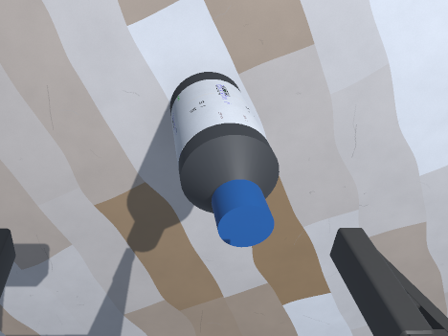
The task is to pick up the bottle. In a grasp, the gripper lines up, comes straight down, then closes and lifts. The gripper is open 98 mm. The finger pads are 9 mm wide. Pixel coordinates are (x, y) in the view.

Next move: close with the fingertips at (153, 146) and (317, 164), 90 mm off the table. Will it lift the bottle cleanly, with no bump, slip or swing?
Yes
